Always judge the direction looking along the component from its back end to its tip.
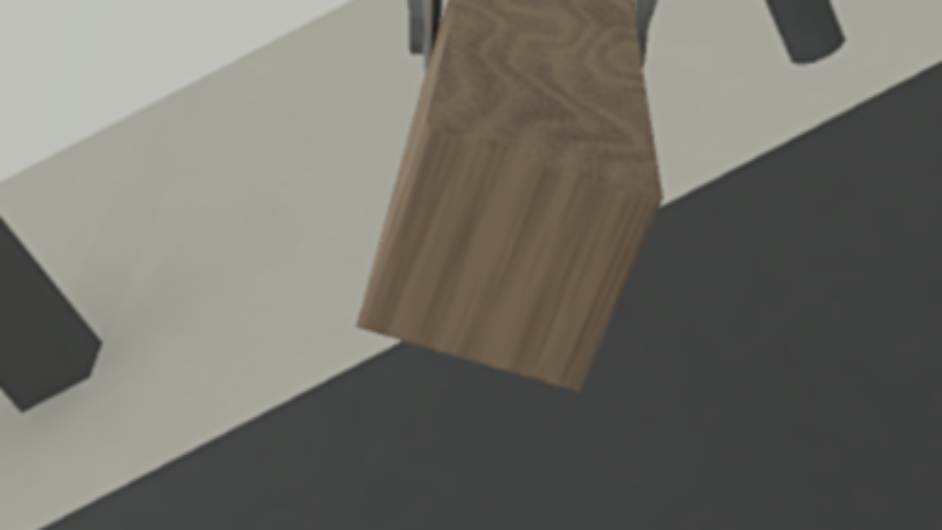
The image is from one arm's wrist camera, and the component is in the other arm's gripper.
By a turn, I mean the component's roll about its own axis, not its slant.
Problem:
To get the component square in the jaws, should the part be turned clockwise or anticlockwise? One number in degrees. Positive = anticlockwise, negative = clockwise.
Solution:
-16
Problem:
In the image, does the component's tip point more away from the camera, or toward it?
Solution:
Toward
